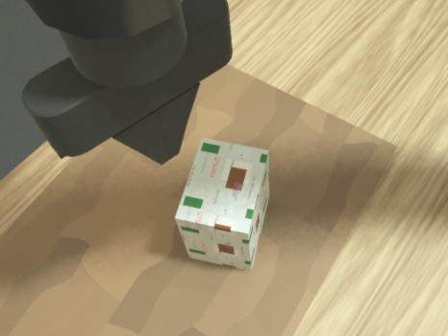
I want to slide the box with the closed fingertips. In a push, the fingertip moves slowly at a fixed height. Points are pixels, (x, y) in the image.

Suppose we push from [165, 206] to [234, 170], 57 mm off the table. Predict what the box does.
It slides, and turns clockwise by about 40° (seen from above).
